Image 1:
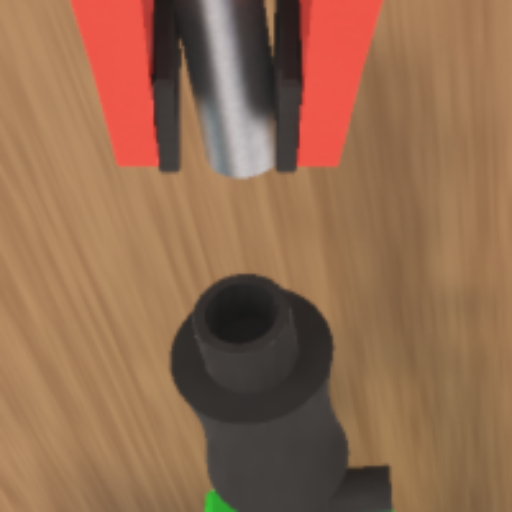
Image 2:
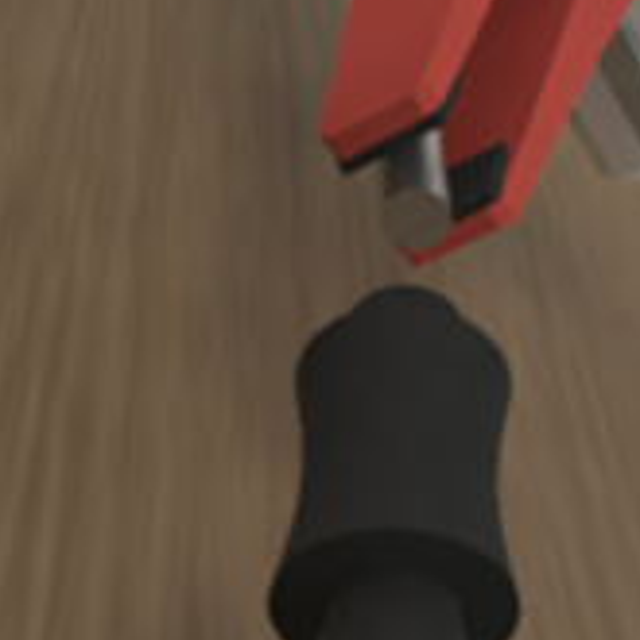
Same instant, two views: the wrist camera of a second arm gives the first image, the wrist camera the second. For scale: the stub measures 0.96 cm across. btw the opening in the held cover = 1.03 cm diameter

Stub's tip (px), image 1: (244, 149)
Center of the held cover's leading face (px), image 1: (241, 313)
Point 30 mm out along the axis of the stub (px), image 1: (271, 313)
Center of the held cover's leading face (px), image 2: (406, 330)
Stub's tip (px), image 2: (416, 219)
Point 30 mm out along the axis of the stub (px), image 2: (427, 354)
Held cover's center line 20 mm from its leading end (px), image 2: (401, 451)
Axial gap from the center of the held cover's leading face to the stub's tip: 30 mm
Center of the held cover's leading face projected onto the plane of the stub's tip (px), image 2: (397, 198)
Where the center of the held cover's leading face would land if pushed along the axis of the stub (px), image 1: (209, 151)

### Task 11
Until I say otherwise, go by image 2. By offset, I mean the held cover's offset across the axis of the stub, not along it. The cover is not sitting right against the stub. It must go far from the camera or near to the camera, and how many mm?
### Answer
Far from the camera, by 4 mm.

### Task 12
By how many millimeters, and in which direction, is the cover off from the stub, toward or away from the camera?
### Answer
4 mm toward the camera

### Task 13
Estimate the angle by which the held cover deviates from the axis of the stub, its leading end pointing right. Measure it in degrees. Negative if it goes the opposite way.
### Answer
4

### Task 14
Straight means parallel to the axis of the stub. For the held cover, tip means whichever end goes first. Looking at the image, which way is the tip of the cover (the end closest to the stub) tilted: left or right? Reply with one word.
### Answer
right

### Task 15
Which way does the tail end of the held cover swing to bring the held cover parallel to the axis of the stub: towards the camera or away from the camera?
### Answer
Towards

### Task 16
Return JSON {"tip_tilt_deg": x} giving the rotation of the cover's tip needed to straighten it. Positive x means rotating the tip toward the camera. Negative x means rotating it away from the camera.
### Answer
{"tip_tilt_deg": -4}
